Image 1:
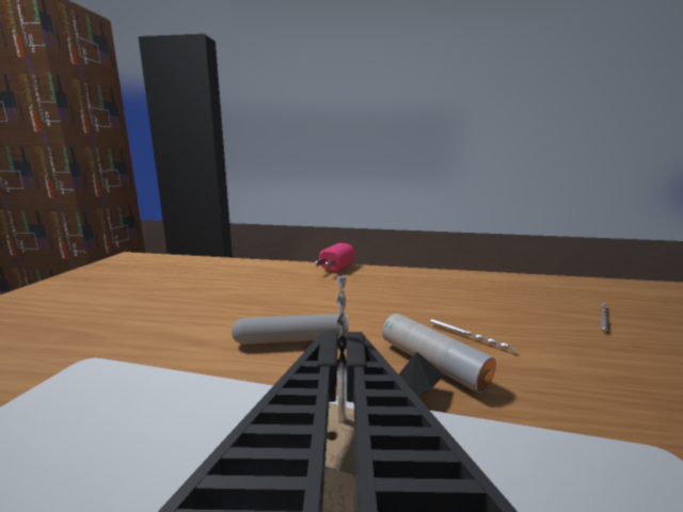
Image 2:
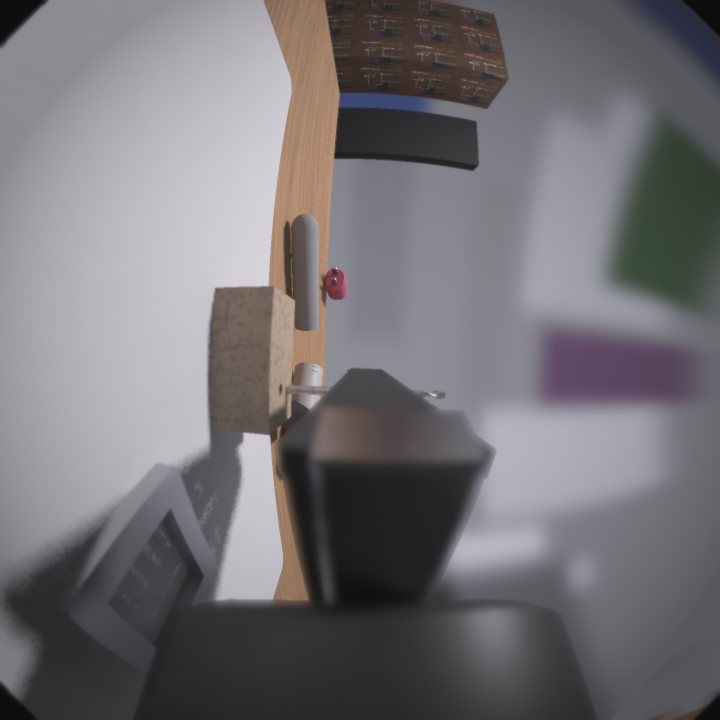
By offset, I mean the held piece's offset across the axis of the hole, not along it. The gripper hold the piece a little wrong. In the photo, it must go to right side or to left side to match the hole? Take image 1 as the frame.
Left side

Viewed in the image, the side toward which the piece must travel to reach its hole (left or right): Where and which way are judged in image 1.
Left

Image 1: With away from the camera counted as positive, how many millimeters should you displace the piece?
-8.2 mm

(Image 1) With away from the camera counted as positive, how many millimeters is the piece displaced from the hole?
8.2 mm
